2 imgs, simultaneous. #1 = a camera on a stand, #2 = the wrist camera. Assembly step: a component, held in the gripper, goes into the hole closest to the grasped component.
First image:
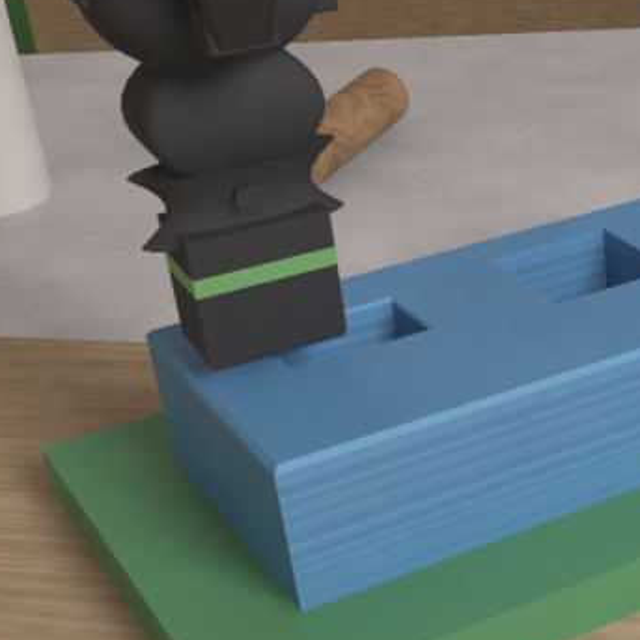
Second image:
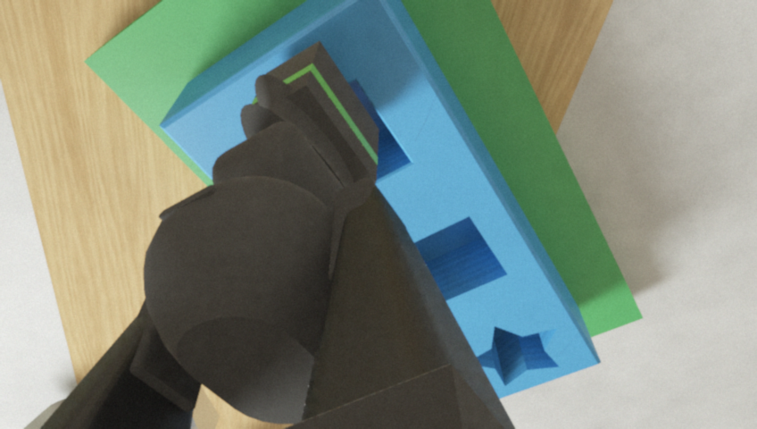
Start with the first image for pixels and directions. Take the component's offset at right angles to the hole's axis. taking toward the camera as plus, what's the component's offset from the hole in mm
+5.1 mm
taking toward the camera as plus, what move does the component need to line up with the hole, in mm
-5.1 mm
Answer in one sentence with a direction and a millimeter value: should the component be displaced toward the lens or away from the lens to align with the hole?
It should be displaced 5.1 mm away from the lens.
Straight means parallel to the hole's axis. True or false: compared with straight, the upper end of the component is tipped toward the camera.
True
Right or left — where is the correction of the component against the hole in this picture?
Right
